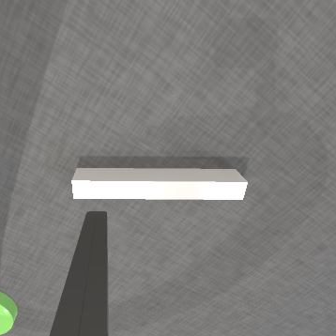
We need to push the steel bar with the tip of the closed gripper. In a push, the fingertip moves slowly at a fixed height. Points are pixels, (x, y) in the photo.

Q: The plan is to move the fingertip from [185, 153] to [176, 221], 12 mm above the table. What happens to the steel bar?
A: It slides, and turns clockwise by about 40° (seen from above).
